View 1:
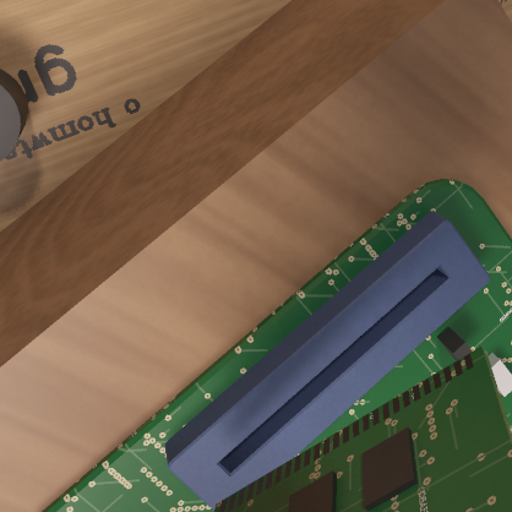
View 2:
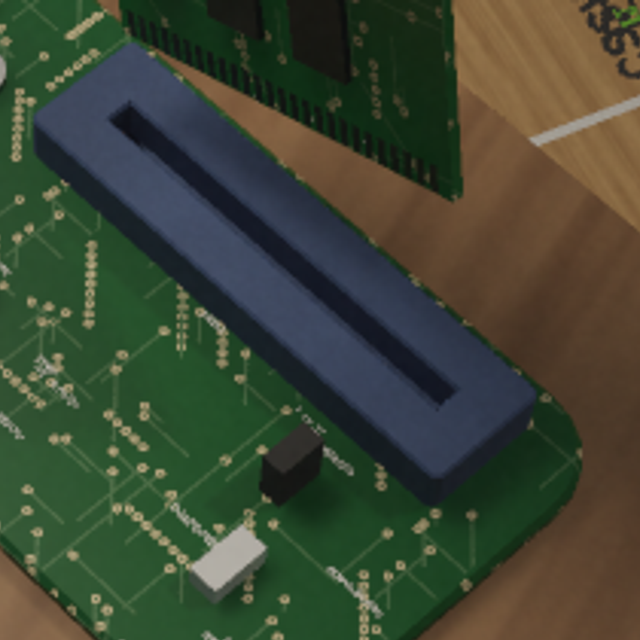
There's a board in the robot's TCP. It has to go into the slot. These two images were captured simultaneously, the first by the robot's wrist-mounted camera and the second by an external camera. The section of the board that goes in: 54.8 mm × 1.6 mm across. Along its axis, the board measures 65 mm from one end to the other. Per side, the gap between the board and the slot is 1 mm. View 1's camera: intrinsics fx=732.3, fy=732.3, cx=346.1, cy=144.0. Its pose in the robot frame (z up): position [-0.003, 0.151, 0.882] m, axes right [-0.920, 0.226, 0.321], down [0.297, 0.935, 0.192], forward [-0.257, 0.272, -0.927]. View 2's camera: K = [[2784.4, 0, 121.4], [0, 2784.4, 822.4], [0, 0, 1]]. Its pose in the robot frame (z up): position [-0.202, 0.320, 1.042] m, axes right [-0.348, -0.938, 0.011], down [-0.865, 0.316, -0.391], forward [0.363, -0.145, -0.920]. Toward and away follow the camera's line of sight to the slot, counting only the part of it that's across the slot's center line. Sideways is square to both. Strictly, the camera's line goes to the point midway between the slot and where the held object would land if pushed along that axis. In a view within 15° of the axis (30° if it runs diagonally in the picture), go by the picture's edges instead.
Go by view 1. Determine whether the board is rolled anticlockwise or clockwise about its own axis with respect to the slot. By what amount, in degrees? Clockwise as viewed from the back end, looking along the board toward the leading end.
0°

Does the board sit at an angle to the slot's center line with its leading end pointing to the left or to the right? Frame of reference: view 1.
Right

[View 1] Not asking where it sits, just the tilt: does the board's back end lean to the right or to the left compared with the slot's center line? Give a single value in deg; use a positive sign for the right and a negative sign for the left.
-20

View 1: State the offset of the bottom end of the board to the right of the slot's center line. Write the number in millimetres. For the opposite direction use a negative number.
-4.6

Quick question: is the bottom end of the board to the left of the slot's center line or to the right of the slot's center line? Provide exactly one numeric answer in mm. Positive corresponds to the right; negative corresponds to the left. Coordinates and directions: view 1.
-4.6

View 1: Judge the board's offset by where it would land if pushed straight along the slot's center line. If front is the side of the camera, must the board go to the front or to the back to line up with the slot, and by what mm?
To the back, 2.5 mm.

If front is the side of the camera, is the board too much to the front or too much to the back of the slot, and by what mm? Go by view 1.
Too much to the front, 2.5 mm.
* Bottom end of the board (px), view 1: [346, 430]
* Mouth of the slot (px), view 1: [338, 368]
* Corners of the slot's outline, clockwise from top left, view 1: [219, 463], [440, 266], [449, 278], [230, 474]
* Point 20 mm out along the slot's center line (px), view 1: [374, 424]
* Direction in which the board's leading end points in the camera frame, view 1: [0.00, -0.31, 0.95]
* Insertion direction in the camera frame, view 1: [-0.32, -0.19, 0.93]
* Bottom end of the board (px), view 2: [285, 111]
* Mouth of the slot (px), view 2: [279, 251]
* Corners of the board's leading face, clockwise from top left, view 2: [127, 35], [137, 29], [458, 194], [448, 201]
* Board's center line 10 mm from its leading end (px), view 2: [277, 37]
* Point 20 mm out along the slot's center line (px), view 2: [290, 150]
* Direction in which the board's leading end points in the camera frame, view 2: [0.14, 0.65, 0.75]
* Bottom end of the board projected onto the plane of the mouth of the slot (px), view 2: [274, 215]
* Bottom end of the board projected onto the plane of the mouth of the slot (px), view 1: [312, 372]

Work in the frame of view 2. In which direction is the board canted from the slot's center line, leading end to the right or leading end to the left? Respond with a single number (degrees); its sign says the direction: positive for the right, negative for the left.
10

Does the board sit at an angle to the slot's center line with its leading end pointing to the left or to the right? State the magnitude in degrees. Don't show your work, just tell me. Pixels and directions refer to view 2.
10° right
